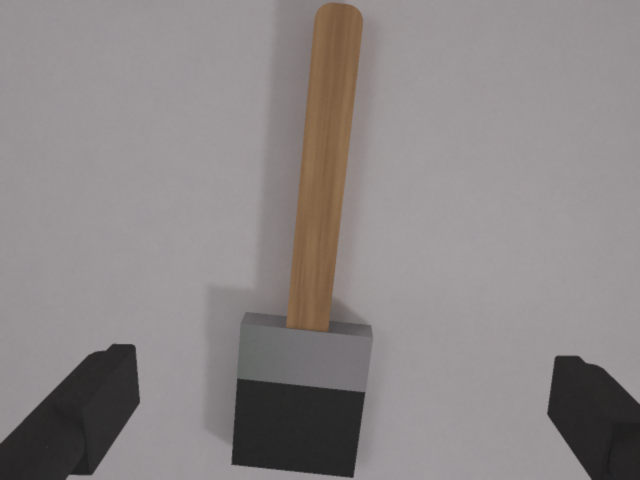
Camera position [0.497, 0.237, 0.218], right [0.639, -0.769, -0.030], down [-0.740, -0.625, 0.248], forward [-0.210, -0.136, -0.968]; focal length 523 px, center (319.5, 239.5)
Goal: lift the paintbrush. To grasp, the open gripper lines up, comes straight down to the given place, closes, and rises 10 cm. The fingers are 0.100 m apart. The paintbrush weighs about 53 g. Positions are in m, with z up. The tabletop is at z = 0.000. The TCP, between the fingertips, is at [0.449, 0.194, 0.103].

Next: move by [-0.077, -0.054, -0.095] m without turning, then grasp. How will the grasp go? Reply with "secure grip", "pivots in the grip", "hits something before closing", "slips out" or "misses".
secure grip
